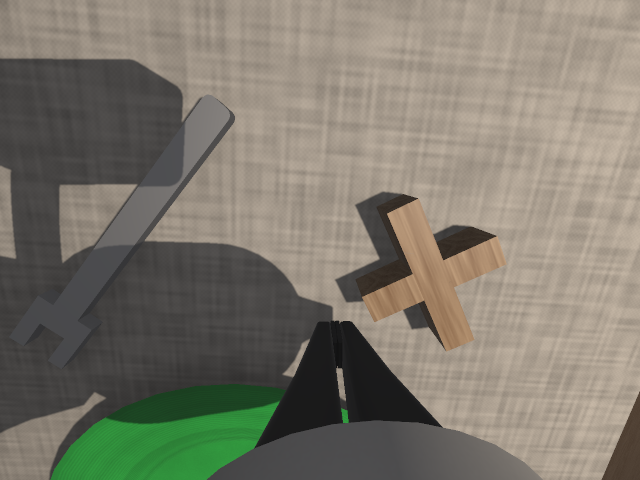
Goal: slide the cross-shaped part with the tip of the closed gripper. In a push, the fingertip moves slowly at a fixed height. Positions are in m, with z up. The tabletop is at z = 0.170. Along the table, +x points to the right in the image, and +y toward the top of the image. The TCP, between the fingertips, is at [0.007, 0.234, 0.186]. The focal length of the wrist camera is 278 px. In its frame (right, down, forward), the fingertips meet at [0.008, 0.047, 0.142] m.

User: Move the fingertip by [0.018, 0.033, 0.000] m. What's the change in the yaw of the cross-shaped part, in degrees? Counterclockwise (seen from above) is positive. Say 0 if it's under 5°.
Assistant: -28

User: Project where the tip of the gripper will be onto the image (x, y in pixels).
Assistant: [372, 271]

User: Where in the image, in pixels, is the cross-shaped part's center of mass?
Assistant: [424, 272]

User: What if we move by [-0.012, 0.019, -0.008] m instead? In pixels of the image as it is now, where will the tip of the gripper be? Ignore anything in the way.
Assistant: [310, 291]
